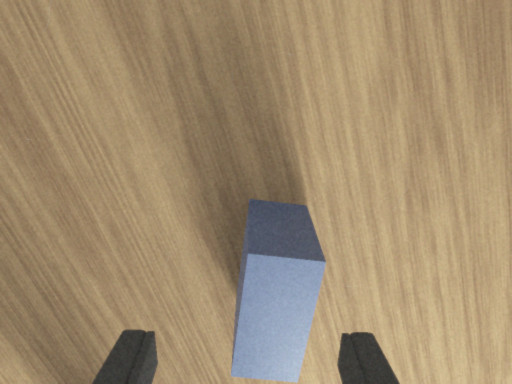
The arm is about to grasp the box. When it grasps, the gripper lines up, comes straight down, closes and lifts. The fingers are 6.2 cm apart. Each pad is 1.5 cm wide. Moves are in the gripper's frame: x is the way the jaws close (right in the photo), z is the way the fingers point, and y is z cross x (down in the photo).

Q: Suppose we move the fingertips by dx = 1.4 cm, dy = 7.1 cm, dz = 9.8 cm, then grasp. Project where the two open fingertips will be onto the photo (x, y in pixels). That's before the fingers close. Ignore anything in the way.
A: [223, 313] and [315, 314]

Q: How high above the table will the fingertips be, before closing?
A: 1.8 cm

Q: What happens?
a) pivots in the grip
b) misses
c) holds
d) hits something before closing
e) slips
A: c
